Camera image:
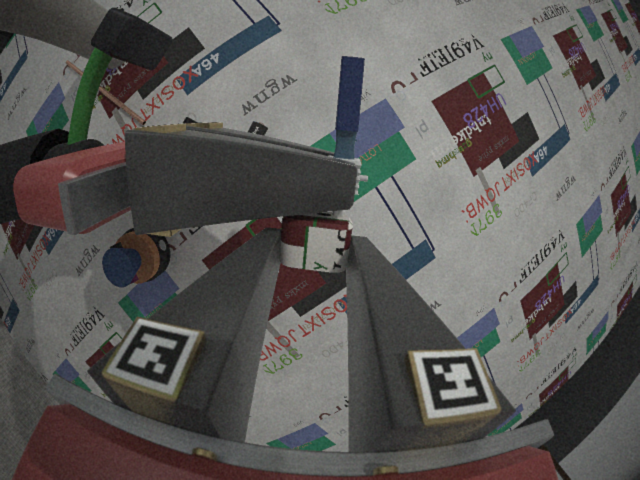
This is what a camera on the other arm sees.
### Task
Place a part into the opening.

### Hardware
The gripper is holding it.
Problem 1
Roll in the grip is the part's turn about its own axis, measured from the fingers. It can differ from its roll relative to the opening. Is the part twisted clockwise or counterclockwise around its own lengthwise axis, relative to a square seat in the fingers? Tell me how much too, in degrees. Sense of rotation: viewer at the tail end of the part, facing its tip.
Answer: Can't tell exactly from this view: probably between 14° clockwise and 27° counterclockwise. A closer look or another angle would help.

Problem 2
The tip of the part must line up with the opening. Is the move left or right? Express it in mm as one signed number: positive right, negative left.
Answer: -6.3

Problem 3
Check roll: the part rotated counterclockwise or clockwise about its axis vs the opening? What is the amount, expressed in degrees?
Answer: Can't tell exactly from this view: probably between 14° clockwise and 27° counterclockwise. I'd look again from closer, or from another side.

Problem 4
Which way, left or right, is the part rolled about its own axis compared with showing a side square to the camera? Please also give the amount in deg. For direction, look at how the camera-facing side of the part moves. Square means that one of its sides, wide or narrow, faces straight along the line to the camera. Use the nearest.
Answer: Hard to tell from this view: somewhere between 10° left and 31° right. A closer look or another angle would help.

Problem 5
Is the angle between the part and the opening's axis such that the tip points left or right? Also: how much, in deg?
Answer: 1° right

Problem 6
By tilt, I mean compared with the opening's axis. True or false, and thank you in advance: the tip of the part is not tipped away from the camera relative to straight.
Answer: False

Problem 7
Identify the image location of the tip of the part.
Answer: (338, 215)

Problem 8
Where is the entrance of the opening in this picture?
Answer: (324, 214)

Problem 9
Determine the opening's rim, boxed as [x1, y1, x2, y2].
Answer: [317, 212, 330, 215]

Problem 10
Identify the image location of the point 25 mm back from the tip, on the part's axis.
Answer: (343, 160)

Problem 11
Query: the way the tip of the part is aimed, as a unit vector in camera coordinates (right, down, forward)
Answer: [-0.08, 0.91, 0.40]

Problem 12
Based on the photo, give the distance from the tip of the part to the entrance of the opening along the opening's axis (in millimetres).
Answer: 0.3

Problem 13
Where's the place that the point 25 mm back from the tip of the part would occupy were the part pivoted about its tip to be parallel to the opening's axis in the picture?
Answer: (344, 160)

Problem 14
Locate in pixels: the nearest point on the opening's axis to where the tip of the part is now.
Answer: (324, 213)

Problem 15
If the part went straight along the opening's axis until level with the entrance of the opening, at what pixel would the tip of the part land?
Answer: (337, 215)
